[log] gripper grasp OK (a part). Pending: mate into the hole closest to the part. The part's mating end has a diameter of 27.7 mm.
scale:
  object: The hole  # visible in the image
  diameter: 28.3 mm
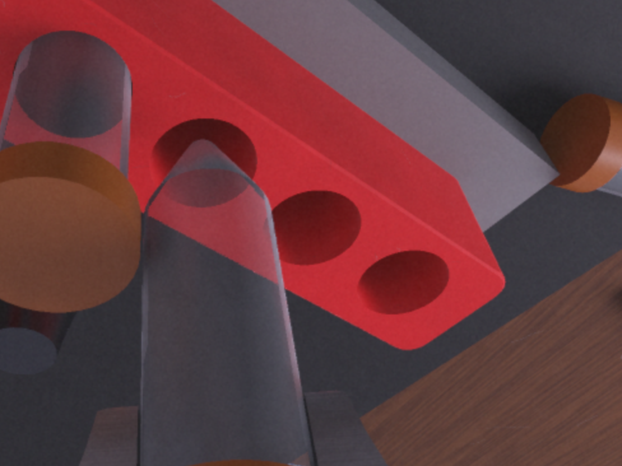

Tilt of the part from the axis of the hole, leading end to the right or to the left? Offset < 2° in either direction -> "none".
none

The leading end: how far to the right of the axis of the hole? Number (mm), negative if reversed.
0

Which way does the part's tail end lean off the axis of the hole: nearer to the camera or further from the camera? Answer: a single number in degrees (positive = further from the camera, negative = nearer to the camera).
+1

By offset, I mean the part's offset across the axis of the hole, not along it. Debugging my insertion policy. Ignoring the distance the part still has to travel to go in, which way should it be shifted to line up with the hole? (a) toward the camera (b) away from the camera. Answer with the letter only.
b

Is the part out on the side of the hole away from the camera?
No
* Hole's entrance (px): (203, 165)
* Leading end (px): (201, 151)
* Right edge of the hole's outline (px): (257, 160)
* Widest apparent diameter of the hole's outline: 108 px
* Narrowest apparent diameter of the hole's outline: 89 px
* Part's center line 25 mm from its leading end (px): (207, 220)
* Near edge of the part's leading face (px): (200, 139)
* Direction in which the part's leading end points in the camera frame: [-0.03, -0.74, 0.67]
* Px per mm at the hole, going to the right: 3.8
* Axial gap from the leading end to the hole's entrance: 11 mm
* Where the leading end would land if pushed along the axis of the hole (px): (199, 127)
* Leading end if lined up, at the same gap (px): (205, 190)
